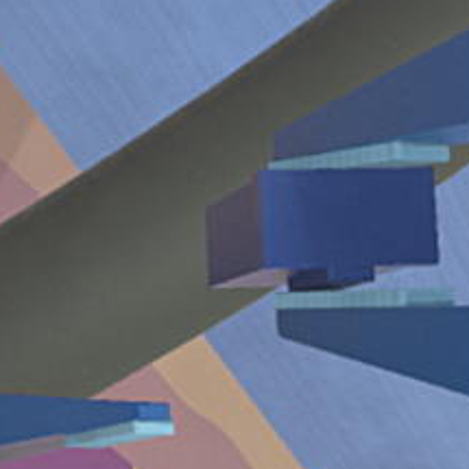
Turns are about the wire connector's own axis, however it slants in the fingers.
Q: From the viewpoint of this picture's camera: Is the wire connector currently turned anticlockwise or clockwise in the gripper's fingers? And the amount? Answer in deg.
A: 0°
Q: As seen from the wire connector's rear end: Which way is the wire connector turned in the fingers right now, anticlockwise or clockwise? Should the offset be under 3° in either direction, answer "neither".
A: neither
